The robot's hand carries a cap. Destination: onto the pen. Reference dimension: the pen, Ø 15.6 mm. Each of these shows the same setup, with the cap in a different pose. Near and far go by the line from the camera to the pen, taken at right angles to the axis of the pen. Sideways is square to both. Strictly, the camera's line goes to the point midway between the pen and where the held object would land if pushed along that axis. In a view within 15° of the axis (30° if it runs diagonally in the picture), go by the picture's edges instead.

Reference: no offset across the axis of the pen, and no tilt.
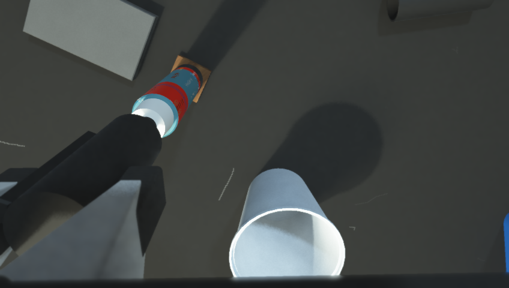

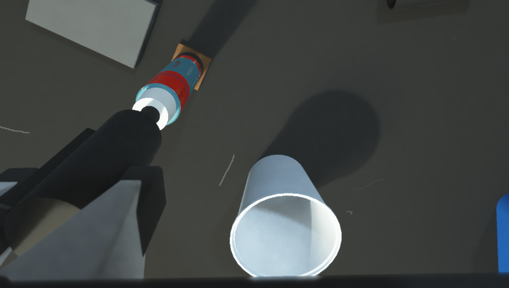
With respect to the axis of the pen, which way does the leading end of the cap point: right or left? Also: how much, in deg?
0 degrees
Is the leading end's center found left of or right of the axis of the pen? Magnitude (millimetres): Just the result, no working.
0.0 mm
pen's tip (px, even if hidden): [144, 122]
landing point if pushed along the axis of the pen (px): [144, 122]
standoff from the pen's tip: 12.6 mm

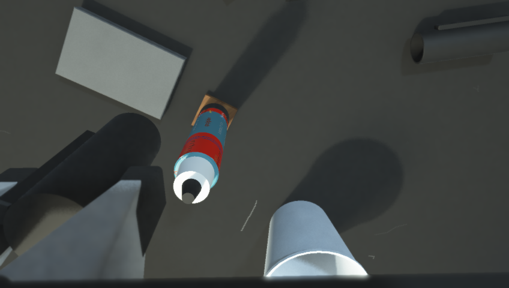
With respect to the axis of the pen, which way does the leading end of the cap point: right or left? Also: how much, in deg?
1 degree left
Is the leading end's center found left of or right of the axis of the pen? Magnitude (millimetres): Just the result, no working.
26.5 mm left
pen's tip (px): [188, 198]
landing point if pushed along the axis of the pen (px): [135, 136]
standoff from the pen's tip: 2.1 mm

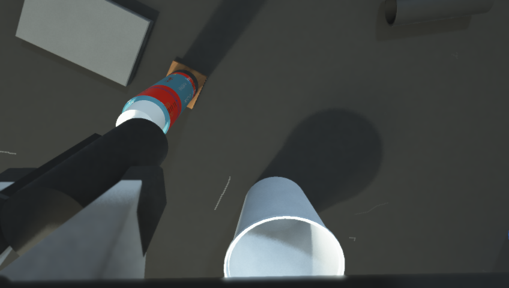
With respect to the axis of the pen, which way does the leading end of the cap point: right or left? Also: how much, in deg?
3 degrees right
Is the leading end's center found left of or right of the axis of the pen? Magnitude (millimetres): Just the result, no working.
4.5 mm right
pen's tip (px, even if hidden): [127, 135]
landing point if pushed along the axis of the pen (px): [142, 143]
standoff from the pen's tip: 1.0 mm

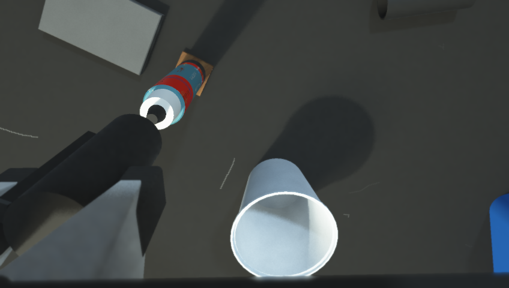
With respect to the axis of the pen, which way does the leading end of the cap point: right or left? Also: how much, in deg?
0 degrees
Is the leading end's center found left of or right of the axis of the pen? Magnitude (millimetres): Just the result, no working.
0.0 mm
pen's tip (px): [151, 119]
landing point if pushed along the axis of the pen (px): [151, 120]
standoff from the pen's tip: 22.8 mm

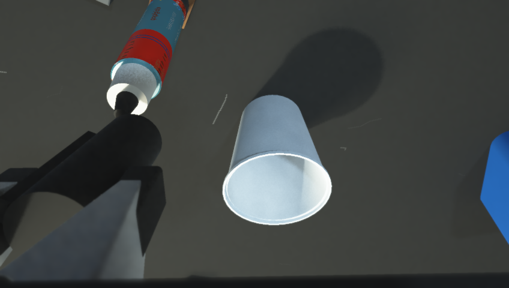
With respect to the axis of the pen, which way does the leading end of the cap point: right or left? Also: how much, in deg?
10 degrees right
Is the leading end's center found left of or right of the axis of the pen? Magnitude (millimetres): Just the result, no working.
7.1 mm right
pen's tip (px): [120, 114]
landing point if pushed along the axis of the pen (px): [138, 129]
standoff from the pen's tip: 5.8 mm
